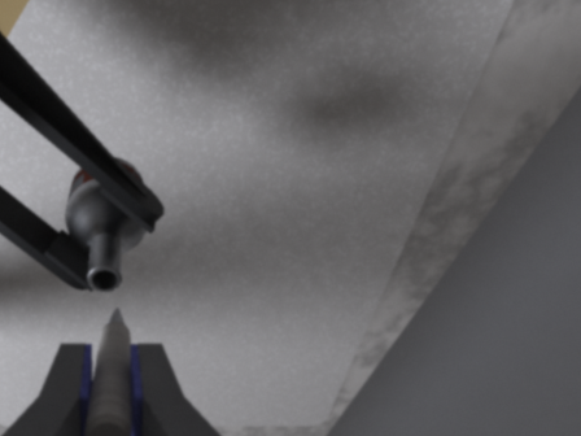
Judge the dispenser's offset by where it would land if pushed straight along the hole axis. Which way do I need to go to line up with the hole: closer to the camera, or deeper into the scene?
Closer to the camera.
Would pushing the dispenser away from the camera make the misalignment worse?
Yes
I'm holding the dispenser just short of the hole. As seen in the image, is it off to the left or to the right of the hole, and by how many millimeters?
To the right, 4.0 mm
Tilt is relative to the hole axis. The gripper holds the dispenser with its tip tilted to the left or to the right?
The tip is tilted to the right.
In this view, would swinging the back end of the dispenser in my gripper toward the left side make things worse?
Yes
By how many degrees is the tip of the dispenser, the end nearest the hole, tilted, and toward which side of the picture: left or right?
2° to the right
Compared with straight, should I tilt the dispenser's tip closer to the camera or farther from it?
Closer to the camera.
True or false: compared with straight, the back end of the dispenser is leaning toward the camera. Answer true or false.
true
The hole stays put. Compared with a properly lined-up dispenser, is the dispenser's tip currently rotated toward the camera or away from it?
The tip is rotated 22° away from the camera.
